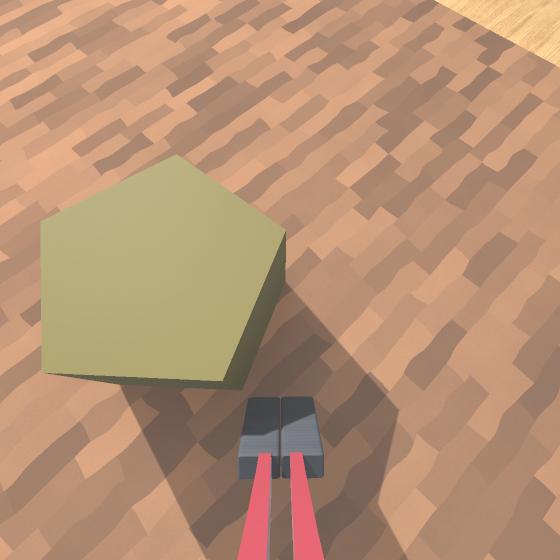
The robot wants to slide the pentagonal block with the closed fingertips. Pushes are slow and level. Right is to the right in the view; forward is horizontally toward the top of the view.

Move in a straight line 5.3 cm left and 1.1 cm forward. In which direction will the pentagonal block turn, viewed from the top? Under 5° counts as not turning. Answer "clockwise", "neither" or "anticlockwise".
clockwise

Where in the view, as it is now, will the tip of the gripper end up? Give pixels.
(131, 373)

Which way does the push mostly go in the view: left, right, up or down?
left

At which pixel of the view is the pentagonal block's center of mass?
(176, 287)

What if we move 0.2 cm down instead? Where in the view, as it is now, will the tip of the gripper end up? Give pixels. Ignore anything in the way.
(280, 406)

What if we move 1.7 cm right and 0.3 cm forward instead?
(328, 395)
